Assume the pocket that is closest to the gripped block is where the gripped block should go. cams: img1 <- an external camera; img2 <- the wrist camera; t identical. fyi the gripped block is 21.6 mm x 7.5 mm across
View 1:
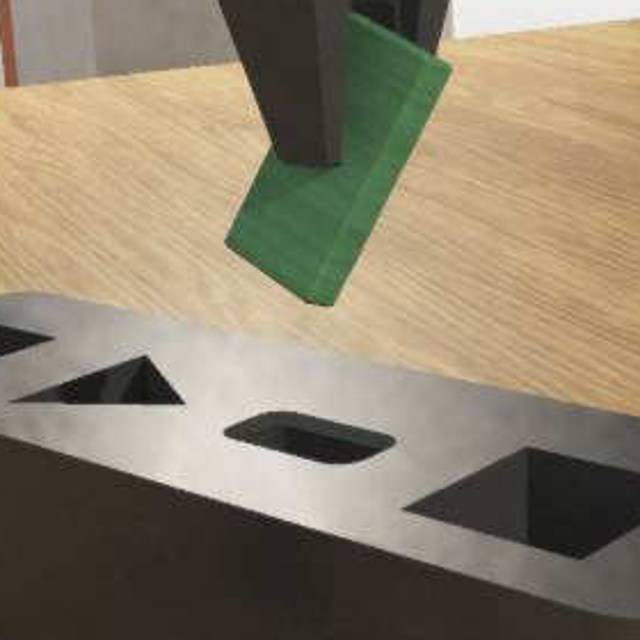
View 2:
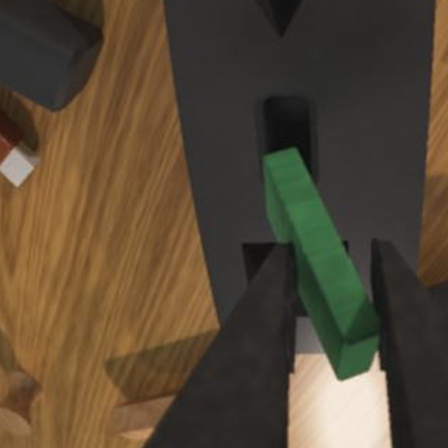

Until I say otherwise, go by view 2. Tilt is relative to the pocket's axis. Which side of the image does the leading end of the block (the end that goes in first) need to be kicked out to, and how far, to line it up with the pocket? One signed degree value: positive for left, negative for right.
-24.2°
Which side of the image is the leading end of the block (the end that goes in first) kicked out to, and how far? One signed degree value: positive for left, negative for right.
24.2°
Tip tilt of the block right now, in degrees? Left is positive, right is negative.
+24.2°
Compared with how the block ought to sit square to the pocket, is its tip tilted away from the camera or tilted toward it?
Toward it
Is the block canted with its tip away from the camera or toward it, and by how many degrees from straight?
Tip toward the camera, 17.5°
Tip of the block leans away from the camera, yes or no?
No
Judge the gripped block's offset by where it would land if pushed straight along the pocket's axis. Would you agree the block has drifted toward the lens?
Yes
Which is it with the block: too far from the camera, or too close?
Too close to the camera, 5.1 mm.
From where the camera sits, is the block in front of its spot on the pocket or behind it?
in front
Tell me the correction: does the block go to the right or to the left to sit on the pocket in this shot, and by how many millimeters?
To the right, 0.7 millimeters
